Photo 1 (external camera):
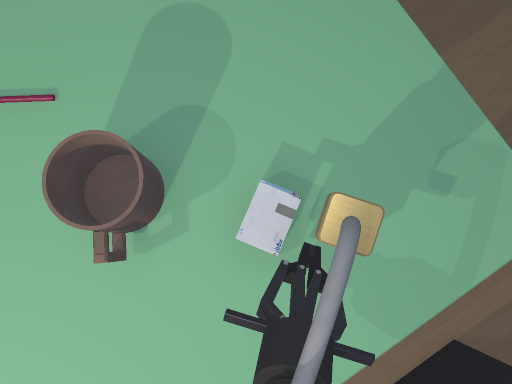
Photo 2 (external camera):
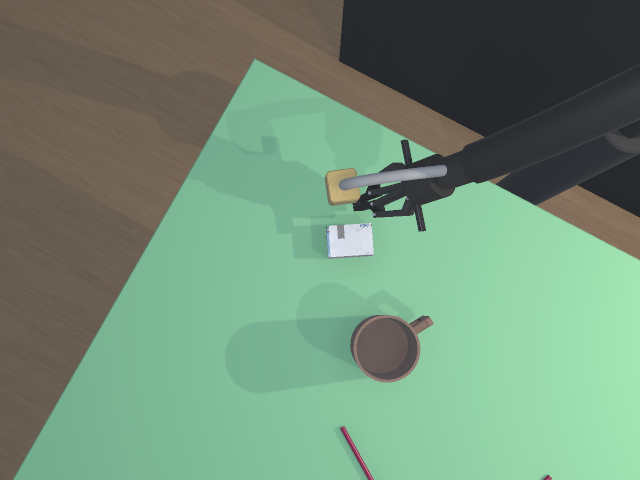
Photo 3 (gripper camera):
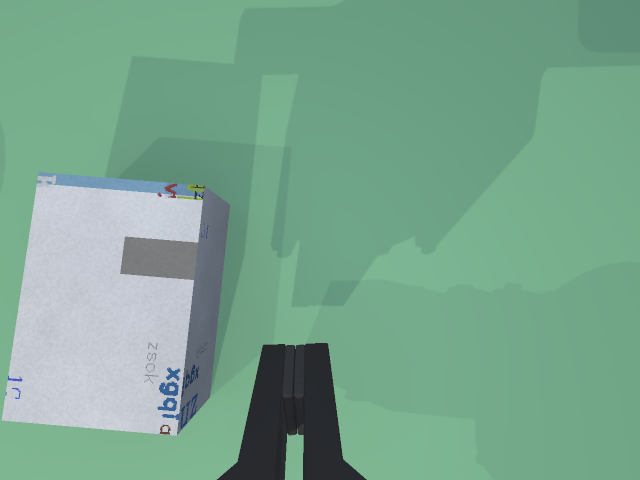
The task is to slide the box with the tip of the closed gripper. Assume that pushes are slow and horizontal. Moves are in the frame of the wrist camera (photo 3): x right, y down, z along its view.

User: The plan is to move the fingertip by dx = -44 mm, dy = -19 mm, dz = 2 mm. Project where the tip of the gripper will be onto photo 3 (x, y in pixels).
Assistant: (140, 296)

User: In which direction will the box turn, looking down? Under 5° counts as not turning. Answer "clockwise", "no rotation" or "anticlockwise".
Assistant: no rotation
